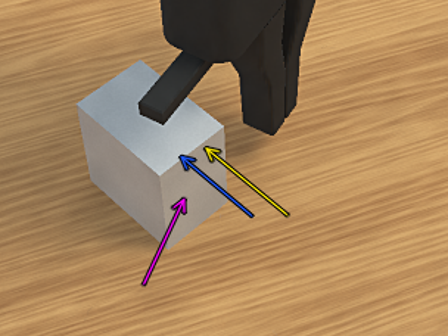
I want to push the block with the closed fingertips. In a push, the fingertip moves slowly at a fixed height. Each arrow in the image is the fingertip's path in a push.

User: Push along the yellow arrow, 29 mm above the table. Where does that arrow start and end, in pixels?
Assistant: From [287, 214] to [206, 148]

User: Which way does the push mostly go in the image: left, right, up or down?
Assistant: left

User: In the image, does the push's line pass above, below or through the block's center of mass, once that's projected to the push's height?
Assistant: Above it

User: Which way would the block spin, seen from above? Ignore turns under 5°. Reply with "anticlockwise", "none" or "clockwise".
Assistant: anticlockwise
